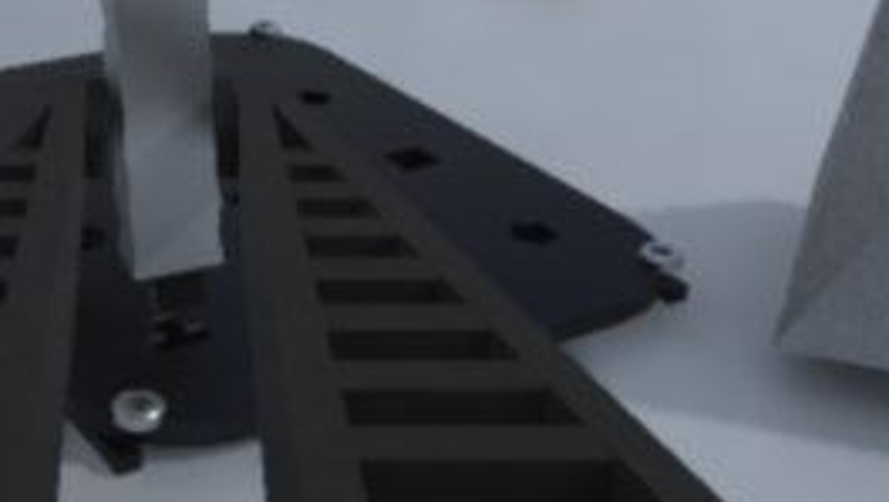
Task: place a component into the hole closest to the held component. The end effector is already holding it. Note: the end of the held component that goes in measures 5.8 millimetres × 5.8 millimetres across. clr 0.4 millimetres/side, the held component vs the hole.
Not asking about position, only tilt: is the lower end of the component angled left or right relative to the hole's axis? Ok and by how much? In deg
right, 3.9°

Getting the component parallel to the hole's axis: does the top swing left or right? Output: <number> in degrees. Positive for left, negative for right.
-3.9

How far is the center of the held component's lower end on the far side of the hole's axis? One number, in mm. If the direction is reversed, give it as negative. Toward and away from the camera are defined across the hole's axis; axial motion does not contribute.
-0.1

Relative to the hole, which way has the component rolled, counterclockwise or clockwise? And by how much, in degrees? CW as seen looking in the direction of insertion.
Can't tell exactly from this view: somewhere between 38.0° clockwise and 7.0° clockwise. I'd look again from closer, or from another side.

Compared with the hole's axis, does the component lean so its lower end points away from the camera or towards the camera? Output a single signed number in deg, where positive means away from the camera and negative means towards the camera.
2.3

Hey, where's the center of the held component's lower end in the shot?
(173,297)

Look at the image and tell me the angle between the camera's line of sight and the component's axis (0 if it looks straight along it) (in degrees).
58.3°

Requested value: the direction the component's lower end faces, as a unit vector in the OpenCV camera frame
[0.06, 0.90, 0.43]

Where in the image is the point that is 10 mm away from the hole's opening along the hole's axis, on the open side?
(174,253)

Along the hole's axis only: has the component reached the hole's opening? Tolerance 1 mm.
no

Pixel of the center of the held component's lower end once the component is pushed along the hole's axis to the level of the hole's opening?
(173,330)

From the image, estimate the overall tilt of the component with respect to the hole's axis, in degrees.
4.5°
